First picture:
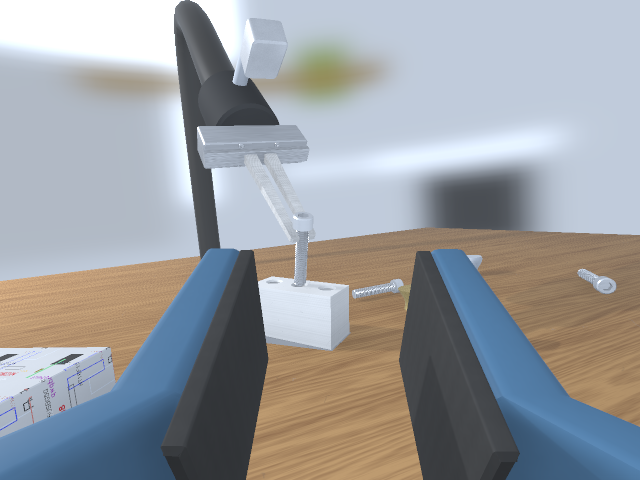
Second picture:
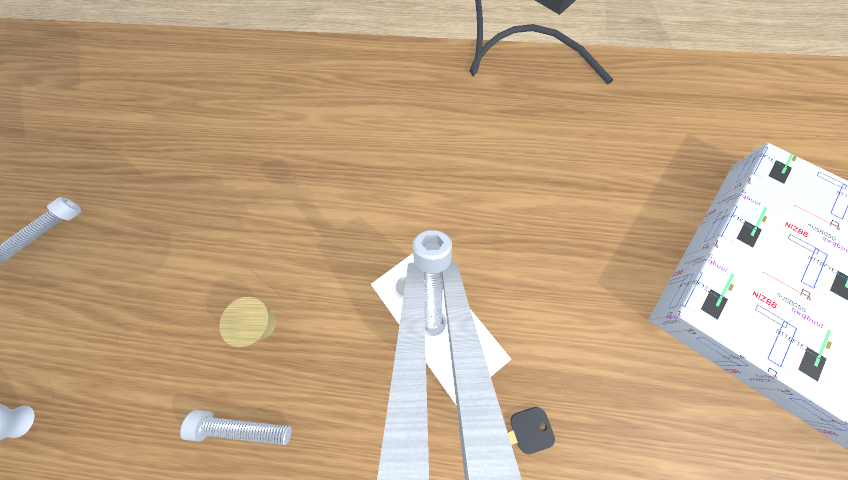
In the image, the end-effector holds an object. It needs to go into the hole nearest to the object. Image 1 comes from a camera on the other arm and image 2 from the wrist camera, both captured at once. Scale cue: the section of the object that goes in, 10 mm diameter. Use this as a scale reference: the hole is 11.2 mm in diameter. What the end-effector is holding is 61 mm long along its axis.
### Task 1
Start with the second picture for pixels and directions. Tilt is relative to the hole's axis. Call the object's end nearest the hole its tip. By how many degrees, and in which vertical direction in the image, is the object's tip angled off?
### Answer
20° down

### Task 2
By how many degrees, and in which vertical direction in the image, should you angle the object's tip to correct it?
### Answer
20° up

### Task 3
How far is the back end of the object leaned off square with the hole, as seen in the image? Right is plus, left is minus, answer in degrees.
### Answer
4°
